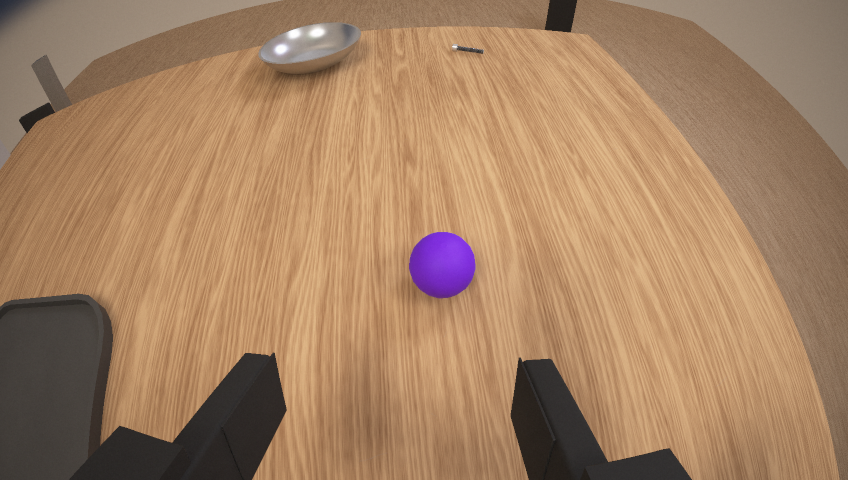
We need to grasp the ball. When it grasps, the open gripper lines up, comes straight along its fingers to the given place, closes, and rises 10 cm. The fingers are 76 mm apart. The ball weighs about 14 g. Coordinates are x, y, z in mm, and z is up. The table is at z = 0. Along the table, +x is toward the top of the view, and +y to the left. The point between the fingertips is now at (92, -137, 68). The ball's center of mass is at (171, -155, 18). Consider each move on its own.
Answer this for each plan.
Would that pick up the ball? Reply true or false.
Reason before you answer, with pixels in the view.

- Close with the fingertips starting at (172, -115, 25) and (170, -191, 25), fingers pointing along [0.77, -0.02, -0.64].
Open fingertips: (365, 256) and (510, 258)
Their height above the table: 25 mm
Way in: clear.
The fingers overlap it by 13 mm from their tips.
Width at the pads: 33 mm
Once gripped, the pads press on it about 20° from head-on.
Weight: about 14 g
Center of mass: (442, 265)
The pads can hold that.
Answer: true

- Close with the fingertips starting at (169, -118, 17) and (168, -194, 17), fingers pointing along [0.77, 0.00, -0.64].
Open fingertips: (371, 270) and (512, 270)
Their height above the table: 17 mm
Way in: clear.
The fingers overlap it by 16 mm from their tips.
Width at the pads: 34 mm
Once gripped, the pads press on it head-on.
Weight: about 14 g
Center of mass: (442, 265)
The pads can hold that.
Answer: true

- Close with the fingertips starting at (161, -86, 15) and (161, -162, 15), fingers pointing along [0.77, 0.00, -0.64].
Open fingertips: (314, 283) and (455, 284)
Their height above the table: 15 mm
Way in: a finger hits the ball at (458, 274).
Answer: false

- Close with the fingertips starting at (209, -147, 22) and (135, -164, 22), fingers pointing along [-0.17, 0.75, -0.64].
Open fingertips: (426, 207) and (462, 324)
Their height above the table: 22 mm
Way in: clear.
The fingers overlap it by 15 mm from their tips.
Width at the pads: 34 mm
Once gripped, the pads press on it about 10° from head-on.
Weight: about 14 g
Center of mass: (442, 265)
The pads can hold that.
Answer: true

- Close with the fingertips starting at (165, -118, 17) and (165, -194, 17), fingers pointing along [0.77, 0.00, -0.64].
Open fingertips: (371, 275) and (514, 275)
Their height above the table: 17 mm
Way in: clear.
The fingers overlap it by 13 mm from their tips.
Width at the pads: 33 mm
Once gripped, the pads press on it about 20° from head-on.
Weight: about 14 g
Center of mass: (442, 265)
The pads can hold that.
Answer: true
